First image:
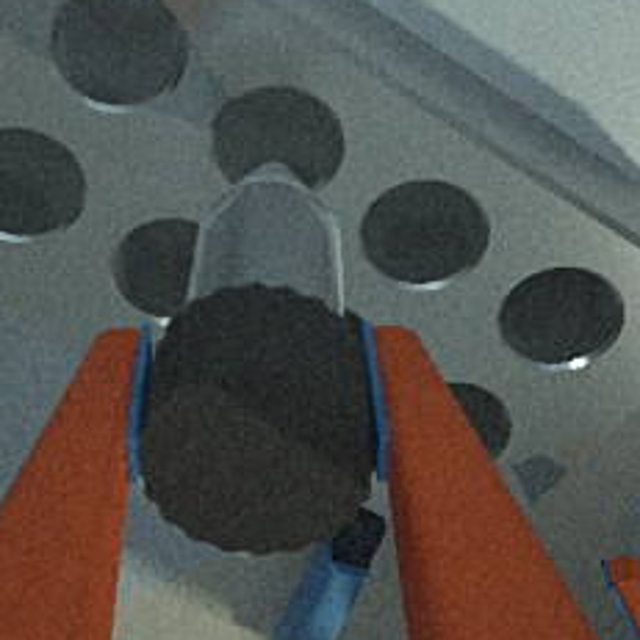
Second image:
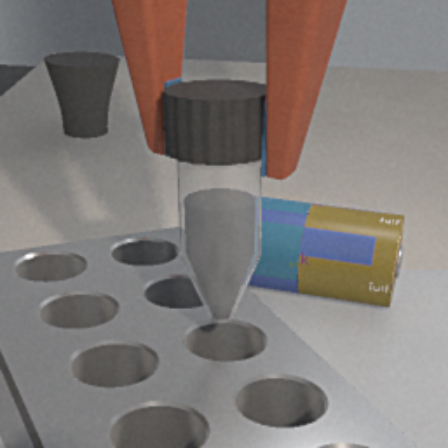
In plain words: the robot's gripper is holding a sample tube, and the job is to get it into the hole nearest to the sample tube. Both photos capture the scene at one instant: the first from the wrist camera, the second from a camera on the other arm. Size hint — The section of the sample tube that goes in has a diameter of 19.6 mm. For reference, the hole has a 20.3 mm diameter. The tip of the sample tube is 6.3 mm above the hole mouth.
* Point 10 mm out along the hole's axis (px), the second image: (226, 304)
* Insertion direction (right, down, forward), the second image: [-0.04, 0.88, 0.46]
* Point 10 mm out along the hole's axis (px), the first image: (276, 180)
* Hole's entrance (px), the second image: (225, 339)
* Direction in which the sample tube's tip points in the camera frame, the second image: [0.00, 0.90, 0.43]
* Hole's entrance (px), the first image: (275, 146)
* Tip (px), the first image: (273, 175)
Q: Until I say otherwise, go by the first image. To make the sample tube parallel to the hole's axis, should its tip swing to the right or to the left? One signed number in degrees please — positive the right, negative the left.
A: -3
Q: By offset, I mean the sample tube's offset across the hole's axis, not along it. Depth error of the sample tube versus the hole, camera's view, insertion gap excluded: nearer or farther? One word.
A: farther
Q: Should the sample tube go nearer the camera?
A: Yes
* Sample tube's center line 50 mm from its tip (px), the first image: (257, 417)
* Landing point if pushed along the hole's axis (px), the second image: (220, 341)
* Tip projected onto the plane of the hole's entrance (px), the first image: (272, 154)
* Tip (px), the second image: (221, 319)
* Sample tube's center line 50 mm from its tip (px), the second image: (218, 119)
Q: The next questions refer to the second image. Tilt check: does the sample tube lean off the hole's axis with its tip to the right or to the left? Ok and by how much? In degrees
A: Right, 2 degrees
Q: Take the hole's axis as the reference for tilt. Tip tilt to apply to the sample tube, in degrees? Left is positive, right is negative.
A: +2°
